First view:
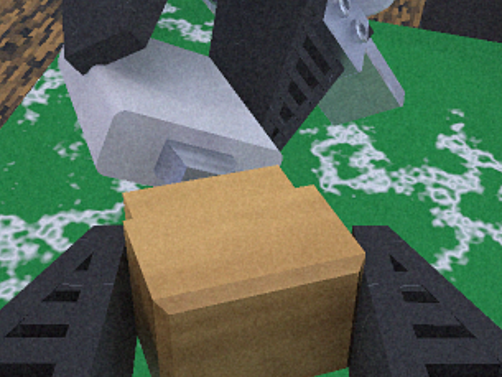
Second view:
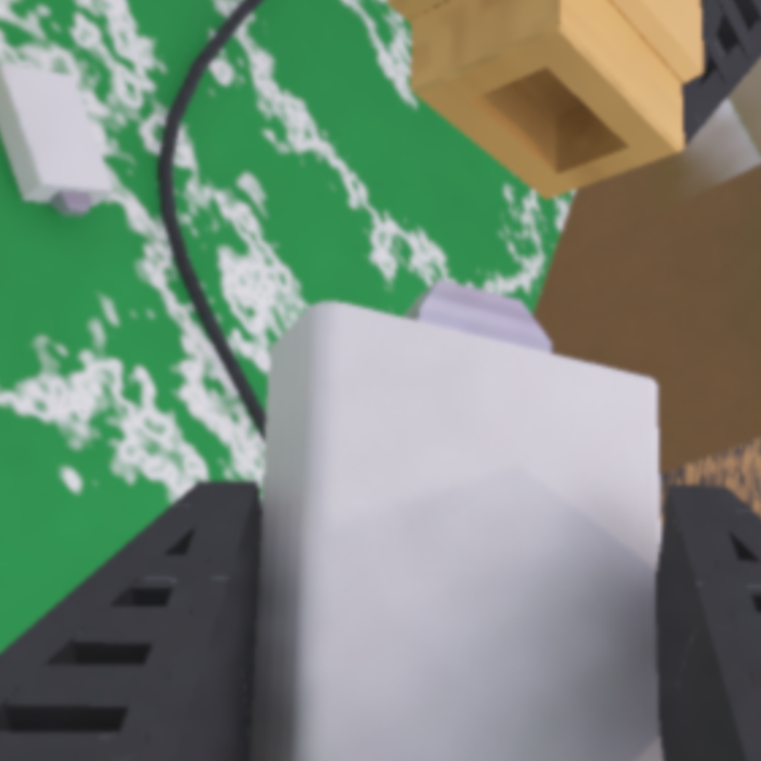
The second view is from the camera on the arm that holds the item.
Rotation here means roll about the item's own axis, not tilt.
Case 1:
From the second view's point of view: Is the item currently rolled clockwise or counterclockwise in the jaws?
Clockwise
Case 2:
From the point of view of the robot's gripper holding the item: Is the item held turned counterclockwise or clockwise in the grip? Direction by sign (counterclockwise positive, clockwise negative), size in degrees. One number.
-28
